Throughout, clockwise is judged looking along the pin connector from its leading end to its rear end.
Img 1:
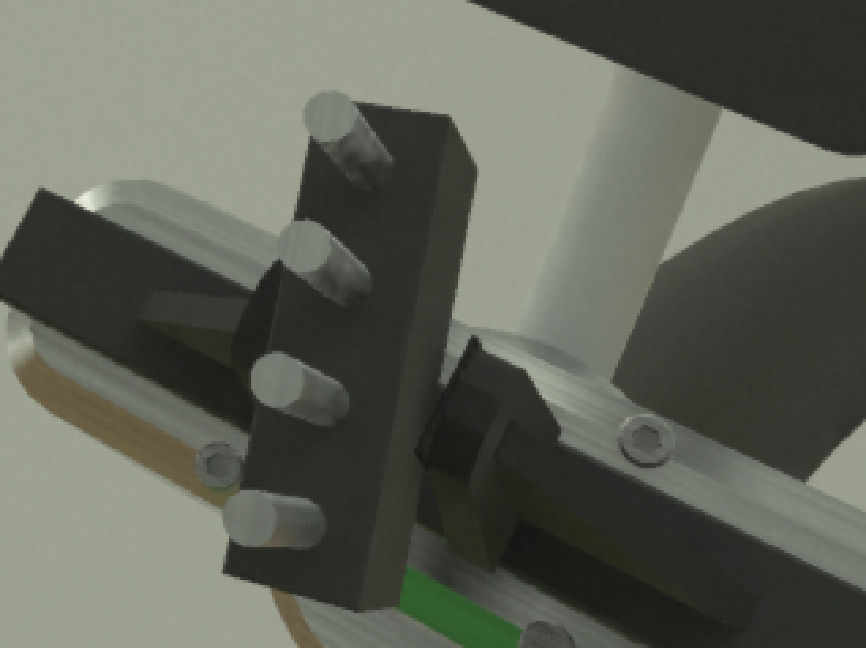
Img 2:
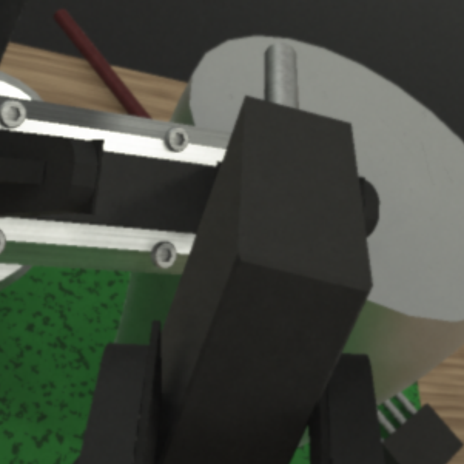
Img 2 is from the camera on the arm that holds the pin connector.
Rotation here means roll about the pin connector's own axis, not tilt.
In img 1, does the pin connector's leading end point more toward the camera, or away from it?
toward

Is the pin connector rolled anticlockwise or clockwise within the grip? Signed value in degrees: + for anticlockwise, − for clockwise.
14.6
